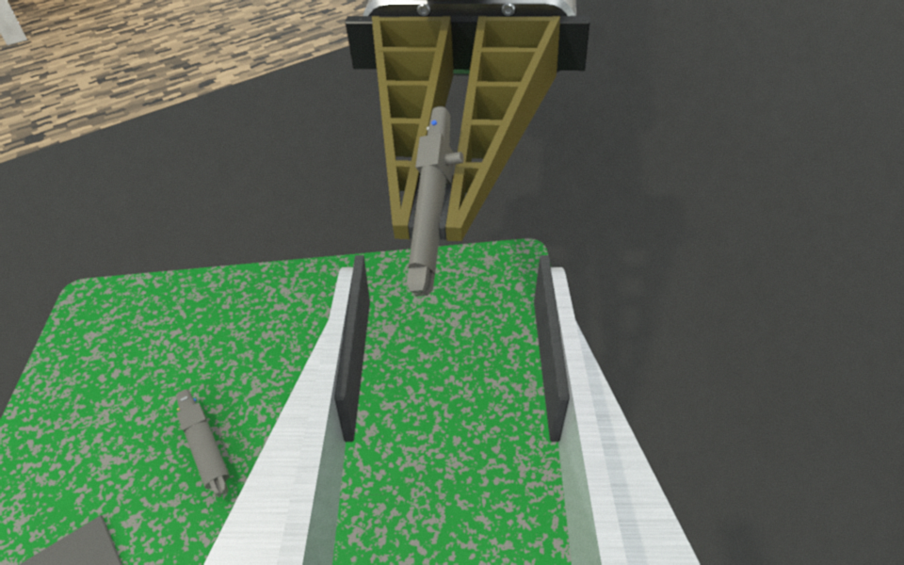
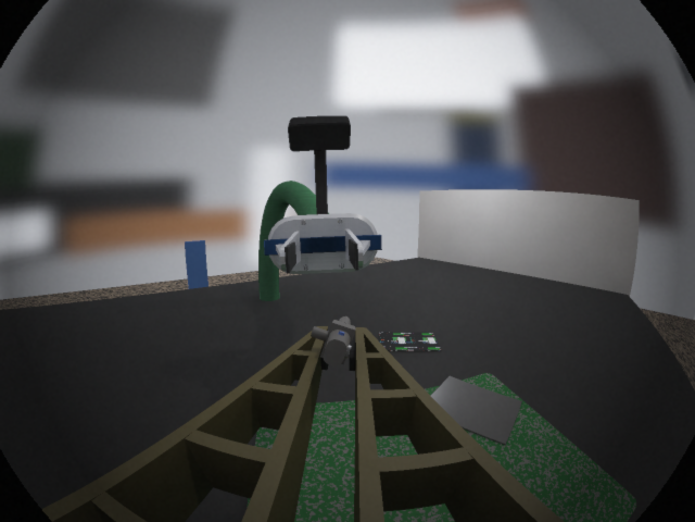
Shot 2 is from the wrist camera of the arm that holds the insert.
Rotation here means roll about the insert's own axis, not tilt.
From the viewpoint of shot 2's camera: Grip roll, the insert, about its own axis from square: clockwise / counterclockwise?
clockwise
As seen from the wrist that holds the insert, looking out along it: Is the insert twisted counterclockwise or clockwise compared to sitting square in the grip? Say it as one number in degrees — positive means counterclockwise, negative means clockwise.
-17
